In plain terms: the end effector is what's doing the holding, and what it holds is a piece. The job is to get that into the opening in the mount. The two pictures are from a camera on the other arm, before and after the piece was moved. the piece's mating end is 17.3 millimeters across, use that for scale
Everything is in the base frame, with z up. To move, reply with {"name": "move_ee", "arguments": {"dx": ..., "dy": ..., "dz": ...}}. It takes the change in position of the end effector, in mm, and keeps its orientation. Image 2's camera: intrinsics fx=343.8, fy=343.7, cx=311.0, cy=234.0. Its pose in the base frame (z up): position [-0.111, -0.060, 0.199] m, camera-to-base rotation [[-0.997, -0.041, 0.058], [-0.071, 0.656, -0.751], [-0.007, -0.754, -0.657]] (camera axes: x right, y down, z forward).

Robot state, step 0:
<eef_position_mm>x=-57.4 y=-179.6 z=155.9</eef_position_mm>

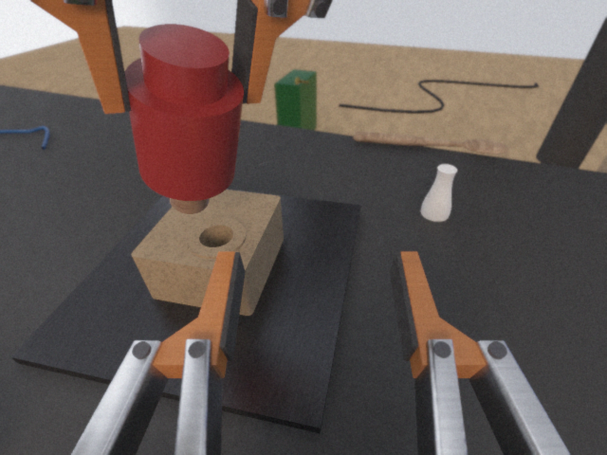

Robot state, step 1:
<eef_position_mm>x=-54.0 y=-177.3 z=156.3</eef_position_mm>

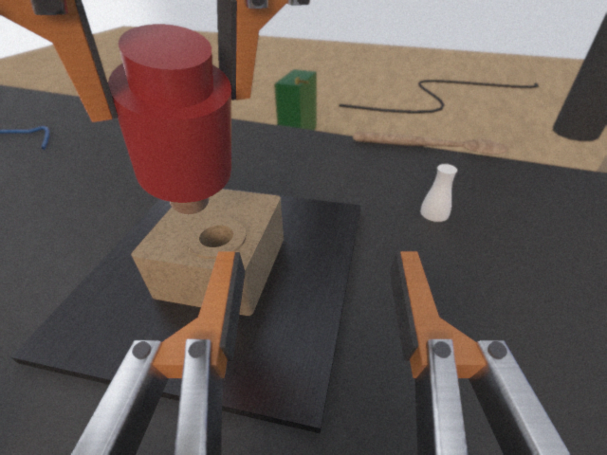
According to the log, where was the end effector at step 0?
x=-57.4 y=-179.6 z=155.9
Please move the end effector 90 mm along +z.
{"name": "move_ee", "arguments": {"dx": 0.0, "dy": 0.0, "dz": 90.0}}
